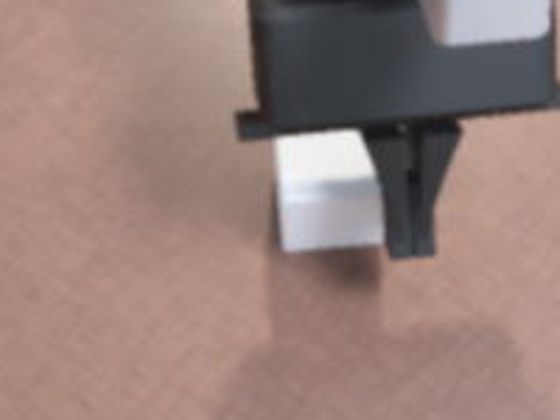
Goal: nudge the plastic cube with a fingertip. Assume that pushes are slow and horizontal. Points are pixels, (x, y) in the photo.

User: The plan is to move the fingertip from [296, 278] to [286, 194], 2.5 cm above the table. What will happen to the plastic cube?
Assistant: It slides, and turns clockwise by about 45° (seen from above).
